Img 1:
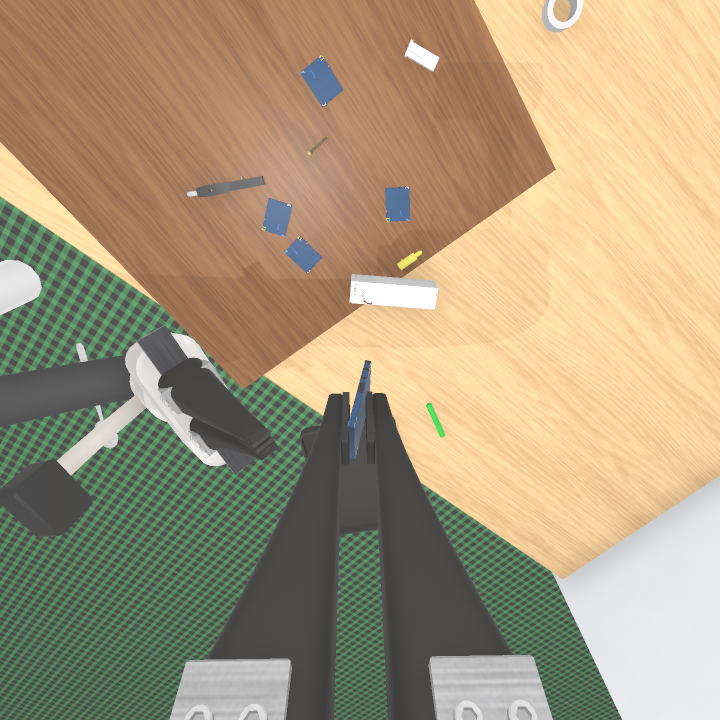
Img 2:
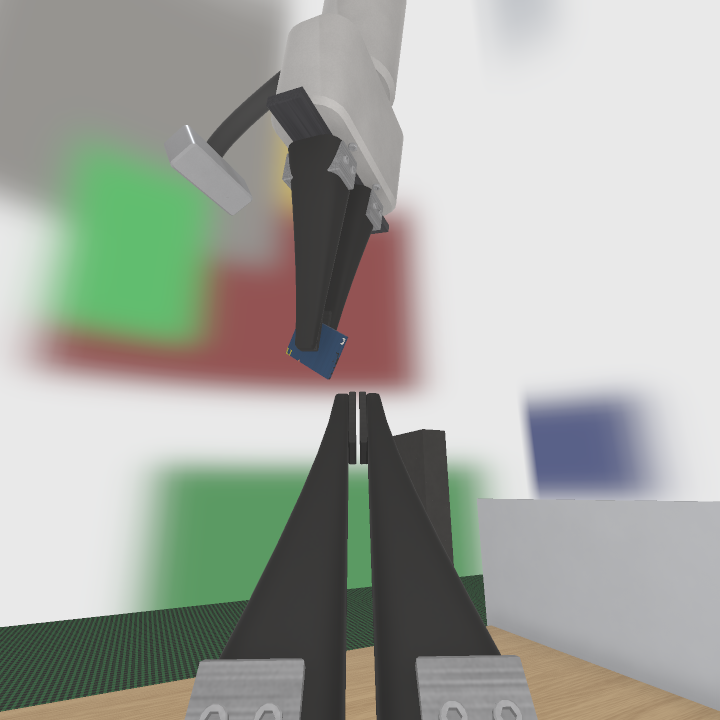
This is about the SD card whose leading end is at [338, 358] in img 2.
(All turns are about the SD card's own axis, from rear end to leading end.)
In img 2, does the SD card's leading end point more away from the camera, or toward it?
Toward
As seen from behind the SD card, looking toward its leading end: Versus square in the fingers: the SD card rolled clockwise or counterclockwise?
Clockwise
